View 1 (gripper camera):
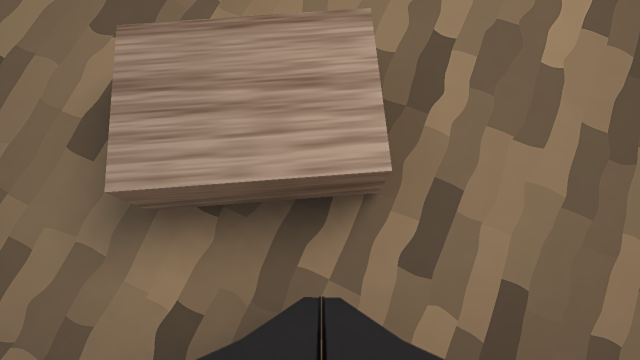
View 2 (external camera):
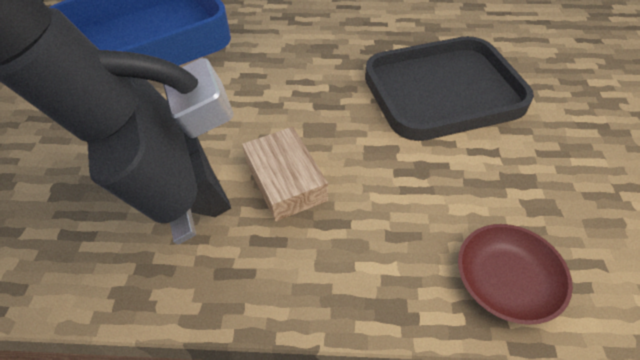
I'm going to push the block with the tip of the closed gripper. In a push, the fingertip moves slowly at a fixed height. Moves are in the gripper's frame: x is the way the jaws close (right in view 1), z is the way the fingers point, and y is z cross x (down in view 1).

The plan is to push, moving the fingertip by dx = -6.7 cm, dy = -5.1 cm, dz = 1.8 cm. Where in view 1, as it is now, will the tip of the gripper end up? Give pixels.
(103, 136)

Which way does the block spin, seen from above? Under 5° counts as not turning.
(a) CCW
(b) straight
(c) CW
c
